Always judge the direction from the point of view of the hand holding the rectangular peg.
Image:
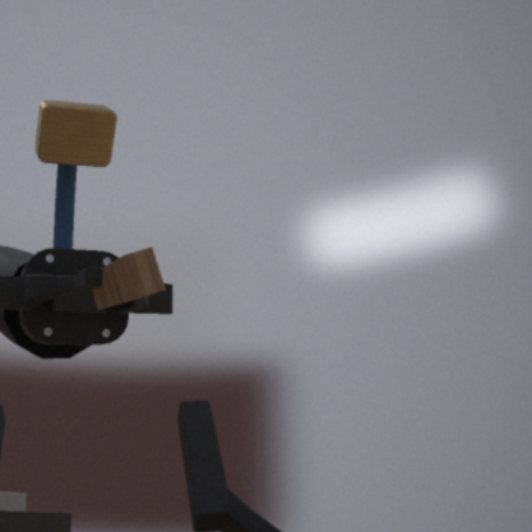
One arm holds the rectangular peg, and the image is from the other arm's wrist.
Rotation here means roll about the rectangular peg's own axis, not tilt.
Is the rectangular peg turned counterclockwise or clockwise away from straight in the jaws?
clockwise
